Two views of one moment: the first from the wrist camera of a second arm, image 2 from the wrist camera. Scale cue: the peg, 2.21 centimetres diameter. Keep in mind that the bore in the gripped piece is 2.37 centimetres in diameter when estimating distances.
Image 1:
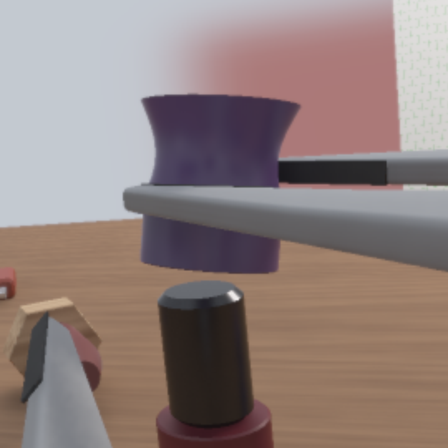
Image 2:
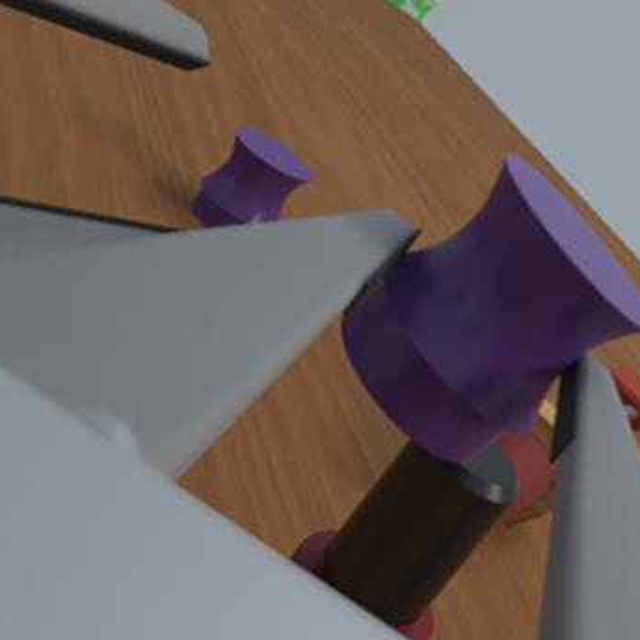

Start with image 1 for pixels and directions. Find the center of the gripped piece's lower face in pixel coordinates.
[208, 265]
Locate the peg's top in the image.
[199, 289]
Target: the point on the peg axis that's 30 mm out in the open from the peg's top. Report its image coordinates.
[187, 173]
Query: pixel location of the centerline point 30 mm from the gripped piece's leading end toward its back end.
[218, 125]
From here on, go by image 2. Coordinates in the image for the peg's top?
[476, 451]
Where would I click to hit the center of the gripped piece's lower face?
[410, 384]
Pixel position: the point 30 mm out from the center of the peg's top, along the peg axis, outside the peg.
[576, 324]
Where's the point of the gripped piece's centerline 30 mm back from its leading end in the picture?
[558, 260]
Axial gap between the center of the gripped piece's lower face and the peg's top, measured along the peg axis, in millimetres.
13 mm
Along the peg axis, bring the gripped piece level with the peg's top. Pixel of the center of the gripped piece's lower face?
[361, 447]
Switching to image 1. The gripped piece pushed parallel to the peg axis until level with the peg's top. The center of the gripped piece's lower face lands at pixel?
[213, 323]
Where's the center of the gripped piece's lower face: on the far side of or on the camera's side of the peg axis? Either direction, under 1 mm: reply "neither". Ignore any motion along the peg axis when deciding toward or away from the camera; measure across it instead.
Camera's side
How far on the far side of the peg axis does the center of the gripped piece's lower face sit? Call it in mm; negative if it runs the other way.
-31
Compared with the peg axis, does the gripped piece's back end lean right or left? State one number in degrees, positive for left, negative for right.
-10
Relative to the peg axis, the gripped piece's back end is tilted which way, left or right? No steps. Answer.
Right
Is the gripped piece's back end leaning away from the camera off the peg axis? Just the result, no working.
Yes
